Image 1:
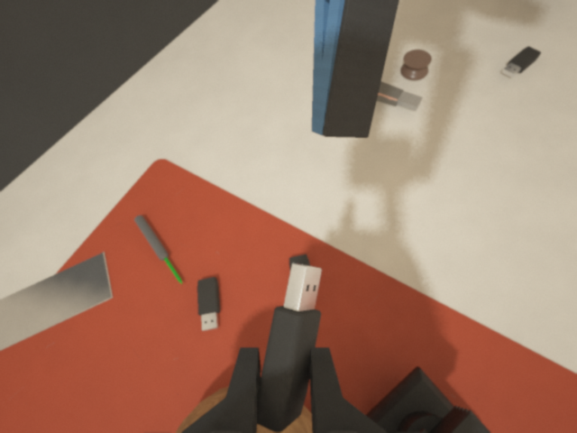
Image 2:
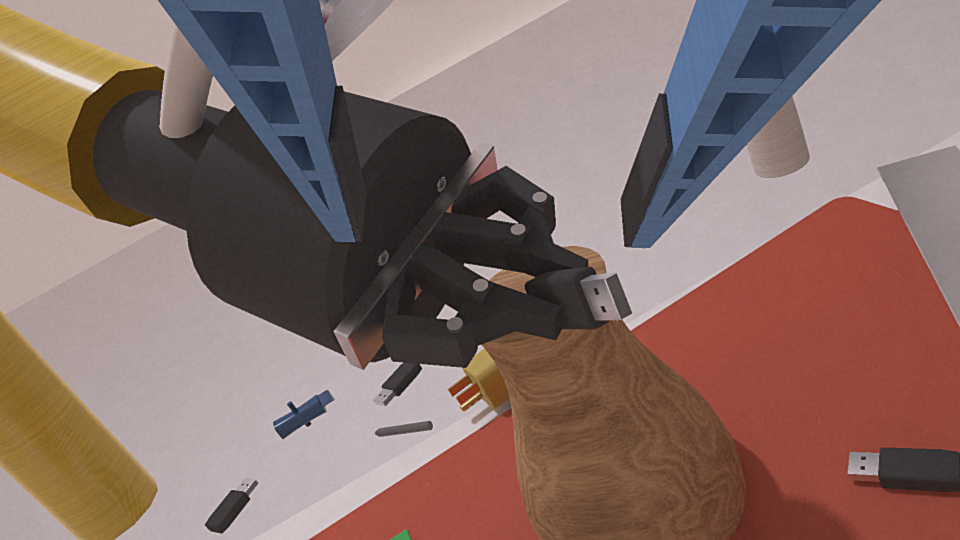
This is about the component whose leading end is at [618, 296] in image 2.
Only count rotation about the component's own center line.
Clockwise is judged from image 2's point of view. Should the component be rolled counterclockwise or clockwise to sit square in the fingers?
Counterclockwise
